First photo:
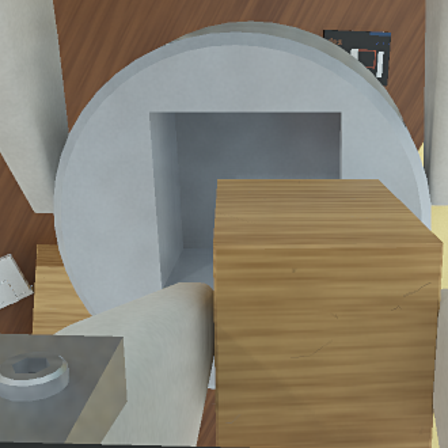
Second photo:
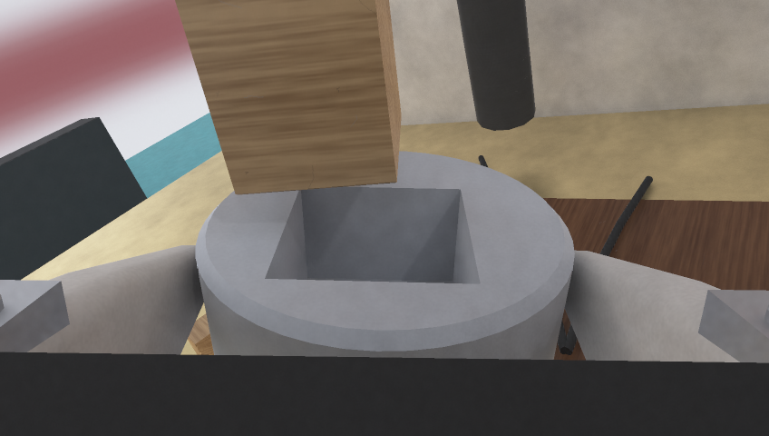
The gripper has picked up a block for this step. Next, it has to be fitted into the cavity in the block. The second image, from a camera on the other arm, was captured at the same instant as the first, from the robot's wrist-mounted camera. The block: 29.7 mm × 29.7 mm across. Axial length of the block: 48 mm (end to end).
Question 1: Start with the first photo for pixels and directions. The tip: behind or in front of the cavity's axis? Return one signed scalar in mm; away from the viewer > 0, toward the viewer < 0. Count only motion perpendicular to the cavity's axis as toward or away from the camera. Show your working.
The first photo: tip at [297, 256], cavity at [248, 204]
The second photo: tip at [326, 152], cavity at [376, 227]
Let g be the gap along the axis, d the offset away from the first photo's camera, and s the offset to the right in the first photo
s ≈ 11.5 mm
In the first photo it looks 6.3 mm out along the axis: 0.3 g + 0.95 d - 0.11 s = 6.3
In the second photo it looks 15.1 mm out along the axis: 0.87 g + 0.48 d + 0.13 s = 15.1
Solving: g = 13.6 mm, d = 3.7 mm
=> 3.7
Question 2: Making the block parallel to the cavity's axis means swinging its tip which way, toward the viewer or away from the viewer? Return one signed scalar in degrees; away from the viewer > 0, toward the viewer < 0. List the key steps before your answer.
Tip at [297, 256]
30 mm back along its center line: [314, 308]
If it were straight, that would be at [290, 323]
The difference has a component of 18.4 px toward the viewer
At about 5.97 px/mm, that's 18.4 / 5.97 = 3.1 mm
Its back end leans asin(3.1 / 30) = 6° that way, so its tip points away from the viewer
=> -6
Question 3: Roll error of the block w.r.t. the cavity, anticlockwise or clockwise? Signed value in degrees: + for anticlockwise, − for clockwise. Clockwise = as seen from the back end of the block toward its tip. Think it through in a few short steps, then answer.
Across its tip, its midline runs from [218, 257] to [375, 255]
Matched to the cavity, that would run from [218, 259] to [375, 253]
So it's rolled about 1° clockwise
=> -1
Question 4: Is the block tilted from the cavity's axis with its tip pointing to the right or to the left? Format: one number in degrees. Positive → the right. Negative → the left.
-6
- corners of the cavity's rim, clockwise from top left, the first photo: [149, 111], [342, 112], [341, 290], [161, 290]
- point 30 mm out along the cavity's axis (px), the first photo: [231, 255]
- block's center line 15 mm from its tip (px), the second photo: [312, 81]
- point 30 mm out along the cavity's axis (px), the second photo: [376, 80]
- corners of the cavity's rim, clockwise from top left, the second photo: [300, 185], [460, 189], [480, 284], [264, 278]
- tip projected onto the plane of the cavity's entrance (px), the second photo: [329, 212]
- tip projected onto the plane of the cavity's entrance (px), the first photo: [300, 233]
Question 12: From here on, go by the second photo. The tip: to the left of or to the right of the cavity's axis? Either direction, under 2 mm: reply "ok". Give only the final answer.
left
